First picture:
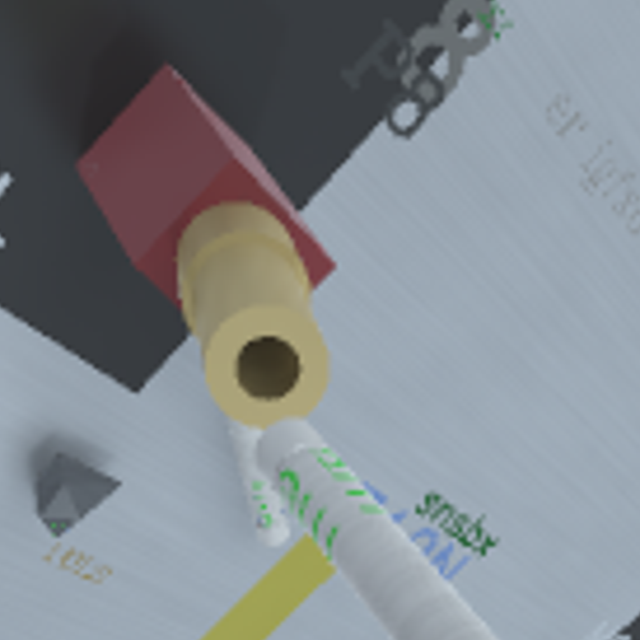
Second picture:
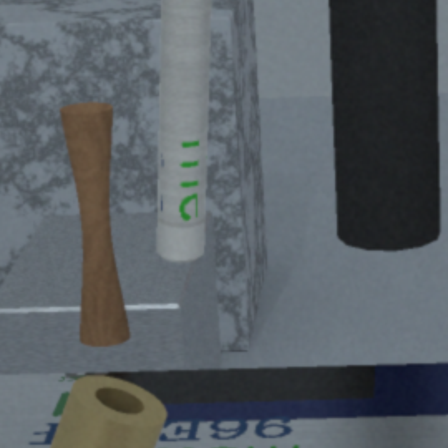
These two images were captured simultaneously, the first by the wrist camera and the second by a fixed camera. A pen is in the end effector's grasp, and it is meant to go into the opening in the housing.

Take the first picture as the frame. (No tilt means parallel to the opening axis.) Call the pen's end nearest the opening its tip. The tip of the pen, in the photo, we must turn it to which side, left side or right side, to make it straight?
right
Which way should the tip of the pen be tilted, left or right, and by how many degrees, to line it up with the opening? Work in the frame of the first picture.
Right, 14 degrees
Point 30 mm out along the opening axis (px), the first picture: (287, 435)
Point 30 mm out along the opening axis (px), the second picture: (166, 276)
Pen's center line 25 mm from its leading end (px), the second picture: (183, 141)
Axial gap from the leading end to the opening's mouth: 35 mm
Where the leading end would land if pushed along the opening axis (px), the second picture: (125, 401)
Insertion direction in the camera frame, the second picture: [-0.37, 0.88, 0.30]
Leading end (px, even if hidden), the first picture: (283, 446)
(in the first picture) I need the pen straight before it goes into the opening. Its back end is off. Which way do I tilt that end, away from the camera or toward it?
Toward the camera.
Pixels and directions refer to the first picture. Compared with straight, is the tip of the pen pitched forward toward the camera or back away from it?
The tip is pitched forward toward the camera.
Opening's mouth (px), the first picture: (267, 368)
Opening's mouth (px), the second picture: (119, 400)
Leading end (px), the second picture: (180, 254)
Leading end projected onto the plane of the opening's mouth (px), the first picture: (260, 366)
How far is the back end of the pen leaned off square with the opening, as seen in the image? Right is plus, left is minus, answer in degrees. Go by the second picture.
-17°
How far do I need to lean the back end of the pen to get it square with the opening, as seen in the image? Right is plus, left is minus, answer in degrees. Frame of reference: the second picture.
17°
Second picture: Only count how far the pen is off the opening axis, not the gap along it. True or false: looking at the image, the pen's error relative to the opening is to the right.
True
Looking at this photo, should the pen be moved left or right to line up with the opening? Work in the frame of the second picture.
It should be moved left.
